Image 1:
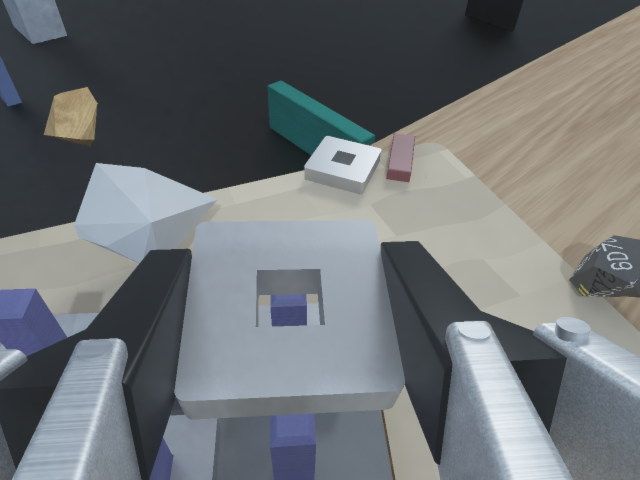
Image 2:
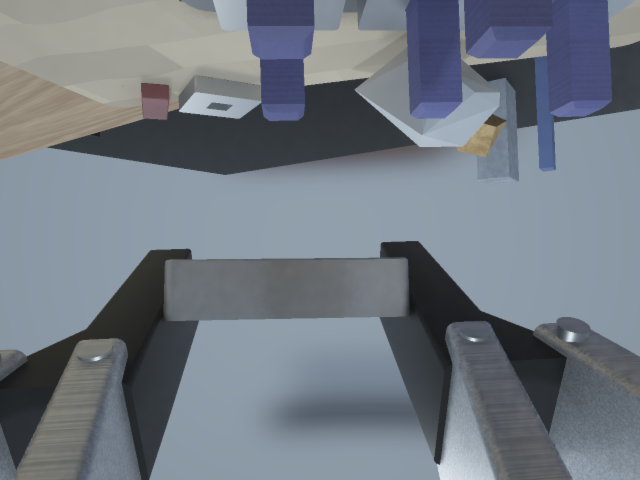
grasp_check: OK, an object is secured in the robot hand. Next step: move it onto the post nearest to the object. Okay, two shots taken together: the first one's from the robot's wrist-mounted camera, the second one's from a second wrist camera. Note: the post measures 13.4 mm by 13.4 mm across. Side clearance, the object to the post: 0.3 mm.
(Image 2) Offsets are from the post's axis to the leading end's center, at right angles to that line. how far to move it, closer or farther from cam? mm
closer, 3.1 mm
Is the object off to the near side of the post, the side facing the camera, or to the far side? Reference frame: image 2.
far
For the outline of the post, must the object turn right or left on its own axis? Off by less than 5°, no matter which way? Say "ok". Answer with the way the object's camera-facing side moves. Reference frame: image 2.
ok
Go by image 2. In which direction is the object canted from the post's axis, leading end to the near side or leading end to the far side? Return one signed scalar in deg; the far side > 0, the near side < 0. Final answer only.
5.9
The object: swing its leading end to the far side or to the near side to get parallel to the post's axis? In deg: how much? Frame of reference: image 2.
Near side, 5.9°
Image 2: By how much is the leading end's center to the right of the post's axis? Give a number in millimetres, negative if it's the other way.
-0.1
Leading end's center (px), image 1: (289, 320)
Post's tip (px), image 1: (292, 420)
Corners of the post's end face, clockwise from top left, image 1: (276, 406), (307, 404), (309, 435), (276, 437)
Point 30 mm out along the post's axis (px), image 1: (290, 368)
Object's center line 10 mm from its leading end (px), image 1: (289, 297)
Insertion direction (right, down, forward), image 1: [-0.03, 0.71, 0.71]
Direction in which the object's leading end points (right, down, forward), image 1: [-0.06, 0.63, 0.77]
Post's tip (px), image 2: (281, 50)
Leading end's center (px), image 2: (288, 266)
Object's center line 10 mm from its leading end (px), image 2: (288, 312)
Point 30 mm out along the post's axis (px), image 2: (286, 189)
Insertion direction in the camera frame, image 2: [-0.03, -1.00, 0.02]
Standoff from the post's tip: 46.5 mm
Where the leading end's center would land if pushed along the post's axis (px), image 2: (281, 56)
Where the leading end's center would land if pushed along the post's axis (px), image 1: (292, 410)
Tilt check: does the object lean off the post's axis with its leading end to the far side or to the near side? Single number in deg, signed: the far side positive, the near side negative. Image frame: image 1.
5.9
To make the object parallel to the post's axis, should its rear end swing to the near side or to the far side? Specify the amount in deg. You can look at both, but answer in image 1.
Far side, 5.9°
